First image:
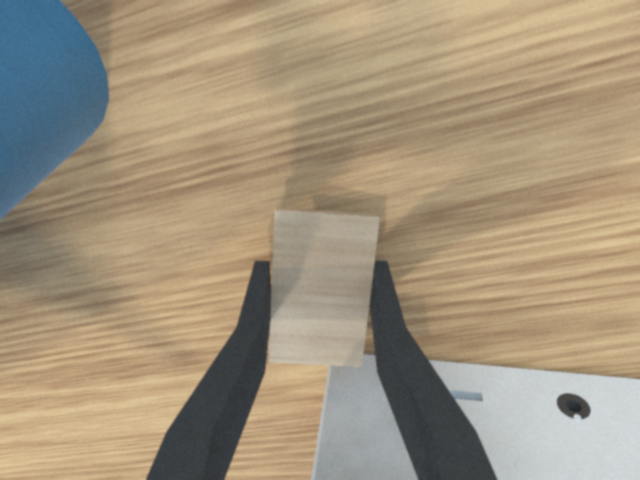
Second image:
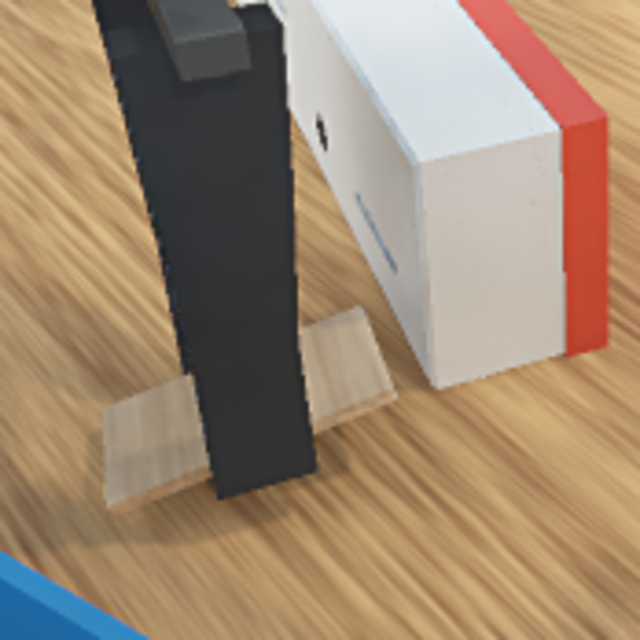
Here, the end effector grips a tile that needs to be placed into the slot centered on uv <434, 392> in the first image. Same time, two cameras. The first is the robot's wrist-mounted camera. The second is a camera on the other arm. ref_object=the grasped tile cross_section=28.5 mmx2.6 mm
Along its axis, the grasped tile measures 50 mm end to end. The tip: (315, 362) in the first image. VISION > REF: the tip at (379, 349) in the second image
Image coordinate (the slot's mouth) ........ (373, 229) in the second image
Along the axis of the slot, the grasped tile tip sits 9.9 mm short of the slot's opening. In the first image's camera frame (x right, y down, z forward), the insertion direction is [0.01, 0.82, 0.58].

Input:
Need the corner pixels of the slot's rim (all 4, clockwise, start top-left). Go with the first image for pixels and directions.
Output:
(388, 383), (482, 392), (483, 401), (387, 392)
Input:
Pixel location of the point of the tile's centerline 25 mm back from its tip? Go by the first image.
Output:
(321, 292)
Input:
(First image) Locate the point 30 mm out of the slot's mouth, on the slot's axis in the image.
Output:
(446, 322)
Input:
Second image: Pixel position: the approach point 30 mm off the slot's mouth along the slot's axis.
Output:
(226, 266)
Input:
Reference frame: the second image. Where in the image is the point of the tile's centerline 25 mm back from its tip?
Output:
(244, 404)
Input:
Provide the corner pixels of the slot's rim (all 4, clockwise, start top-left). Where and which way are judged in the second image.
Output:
(353, 186), (394, 263), (395, 276), (354, 199)
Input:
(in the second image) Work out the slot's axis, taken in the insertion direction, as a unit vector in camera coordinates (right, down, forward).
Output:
[0.93, -0.21, 0.31]
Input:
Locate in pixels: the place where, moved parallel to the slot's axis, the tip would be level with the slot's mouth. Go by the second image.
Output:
(432, 335)
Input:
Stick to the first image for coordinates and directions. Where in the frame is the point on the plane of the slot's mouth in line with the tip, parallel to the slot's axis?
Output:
(315, 383)
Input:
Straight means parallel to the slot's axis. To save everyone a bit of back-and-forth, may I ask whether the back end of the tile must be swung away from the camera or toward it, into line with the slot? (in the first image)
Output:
Toward
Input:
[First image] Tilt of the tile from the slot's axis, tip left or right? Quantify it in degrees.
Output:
left, 2.8°
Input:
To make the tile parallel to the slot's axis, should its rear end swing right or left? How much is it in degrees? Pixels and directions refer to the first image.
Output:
left, 2.8°
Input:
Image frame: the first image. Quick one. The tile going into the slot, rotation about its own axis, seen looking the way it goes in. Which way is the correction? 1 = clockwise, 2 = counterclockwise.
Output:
1
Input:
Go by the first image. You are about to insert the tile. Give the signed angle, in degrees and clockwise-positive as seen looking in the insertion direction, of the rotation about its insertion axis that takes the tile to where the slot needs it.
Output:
+7.5°
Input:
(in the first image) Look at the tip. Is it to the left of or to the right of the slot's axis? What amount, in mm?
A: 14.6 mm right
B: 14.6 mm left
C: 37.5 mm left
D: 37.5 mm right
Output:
C
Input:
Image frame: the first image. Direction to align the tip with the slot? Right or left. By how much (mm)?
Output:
right, 37.5 mm
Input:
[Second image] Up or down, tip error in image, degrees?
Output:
Up 7.3°
